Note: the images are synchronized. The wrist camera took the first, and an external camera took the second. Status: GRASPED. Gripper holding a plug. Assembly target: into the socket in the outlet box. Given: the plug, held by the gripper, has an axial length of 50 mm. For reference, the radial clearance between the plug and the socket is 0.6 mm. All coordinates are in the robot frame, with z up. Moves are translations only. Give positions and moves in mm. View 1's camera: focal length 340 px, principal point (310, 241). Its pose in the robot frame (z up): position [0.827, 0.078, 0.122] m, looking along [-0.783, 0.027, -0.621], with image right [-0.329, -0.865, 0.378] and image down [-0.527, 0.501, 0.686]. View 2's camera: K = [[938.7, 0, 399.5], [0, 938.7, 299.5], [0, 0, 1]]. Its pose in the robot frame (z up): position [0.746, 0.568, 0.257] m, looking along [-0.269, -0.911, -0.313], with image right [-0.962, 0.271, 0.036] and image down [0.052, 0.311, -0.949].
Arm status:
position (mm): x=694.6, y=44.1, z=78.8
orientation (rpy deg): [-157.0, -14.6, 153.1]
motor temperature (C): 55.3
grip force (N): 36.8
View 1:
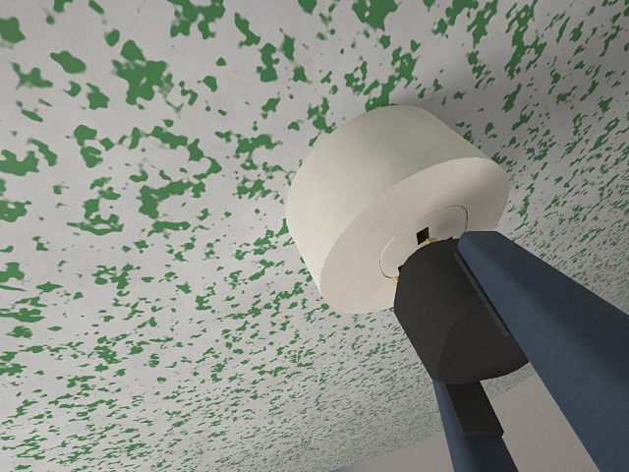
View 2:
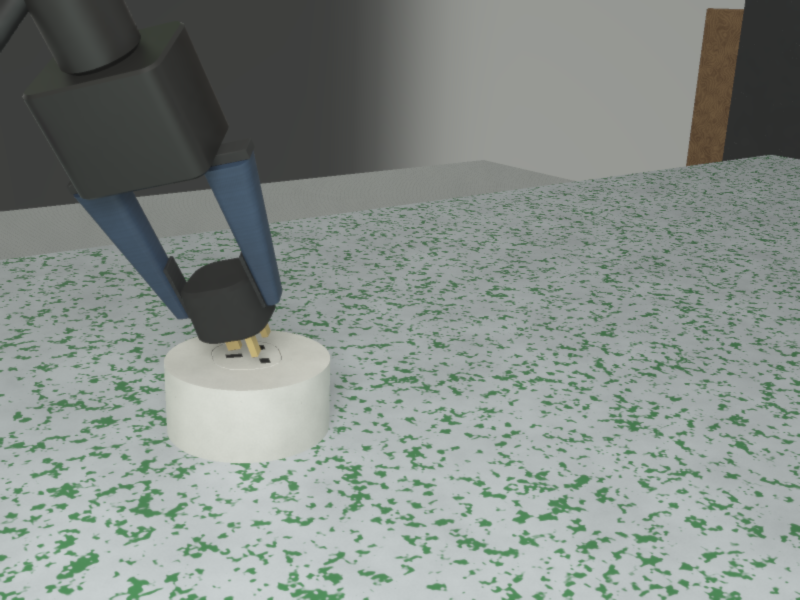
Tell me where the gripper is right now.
x=694.6, y=44.1, z=78.8
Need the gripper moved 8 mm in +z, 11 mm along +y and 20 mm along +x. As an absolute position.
x=714.6, y=55.1, z=86.8
